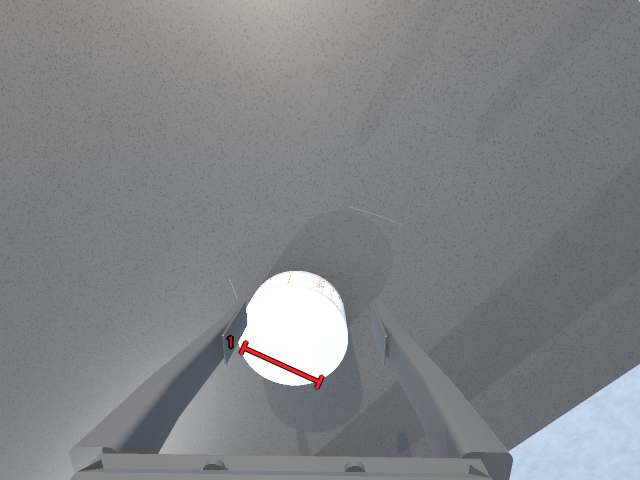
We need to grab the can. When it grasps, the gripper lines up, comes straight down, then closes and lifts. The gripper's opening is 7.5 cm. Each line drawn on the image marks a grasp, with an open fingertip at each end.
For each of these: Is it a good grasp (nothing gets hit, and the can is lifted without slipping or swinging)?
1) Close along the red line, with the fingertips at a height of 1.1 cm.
No
